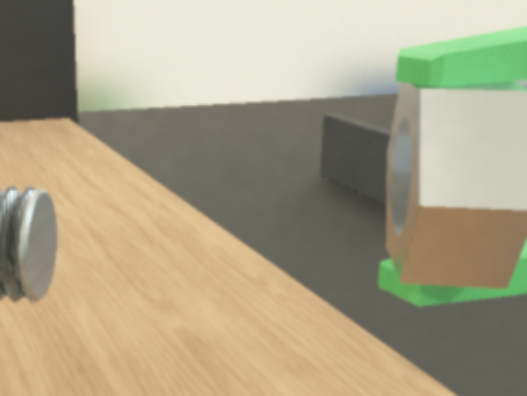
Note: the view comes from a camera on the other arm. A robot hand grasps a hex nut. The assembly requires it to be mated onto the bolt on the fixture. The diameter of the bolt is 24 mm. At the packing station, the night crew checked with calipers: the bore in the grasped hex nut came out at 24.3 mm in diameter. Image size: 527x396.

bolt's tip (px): (43, 245)
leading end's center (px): (400, 175)
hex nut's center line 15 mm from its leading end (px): (476, 178)
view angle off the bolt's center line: 74°
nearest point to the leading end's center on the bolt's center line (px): (404, 261)
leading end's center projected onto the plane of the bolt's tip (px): (58, 164)

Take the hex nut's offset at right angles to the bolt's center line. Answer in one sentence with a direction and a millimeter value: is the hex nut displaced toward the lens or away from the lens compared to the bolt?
It is displaced 9.3 mm away from the lens.

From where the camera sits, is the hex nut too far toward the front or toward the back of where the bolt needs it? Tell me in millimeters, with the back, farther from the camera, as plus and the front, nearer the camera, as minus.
+9.3 mm
